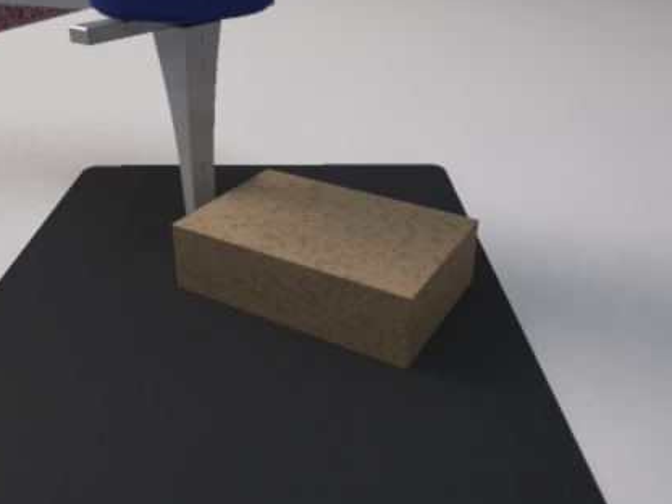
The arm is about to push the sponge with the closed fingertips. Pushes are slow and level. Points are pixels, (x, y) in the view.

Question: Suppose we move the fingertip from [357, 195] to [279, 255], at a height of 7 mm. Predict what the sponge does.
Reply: It slides, and turns counterclockwise by about 30° (seen from above).
